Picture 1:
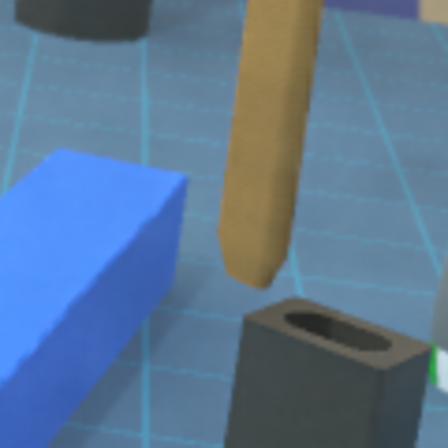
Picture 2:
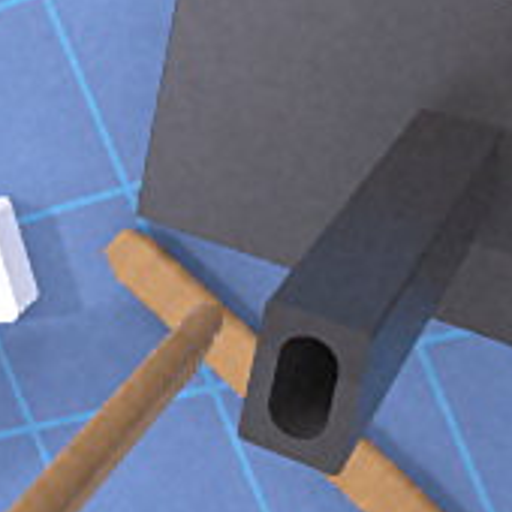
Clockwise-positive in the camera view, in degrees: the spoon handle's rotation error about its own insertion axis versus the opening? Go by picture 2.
16°

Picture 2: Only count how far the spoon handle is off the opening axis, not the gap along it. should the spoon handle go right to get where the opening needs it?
yes

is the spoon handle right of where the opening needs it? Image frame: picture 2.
no

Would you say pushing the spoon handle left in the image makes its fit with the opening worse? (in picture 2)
Yes

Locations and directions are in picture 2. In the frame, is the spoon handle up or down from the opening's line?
It's up from the line in the frame.

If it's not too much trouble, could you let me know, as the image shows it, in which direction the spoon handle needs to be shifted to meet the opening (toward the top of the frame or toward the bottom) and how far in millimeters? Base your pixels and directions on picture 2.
Toward the bottom of the frame, 7.1 mm

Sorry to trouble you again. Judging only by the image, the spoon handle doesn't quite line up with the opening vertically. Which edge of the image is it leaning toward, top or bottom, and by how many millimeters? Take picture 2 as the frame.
Top, 7.1 mm
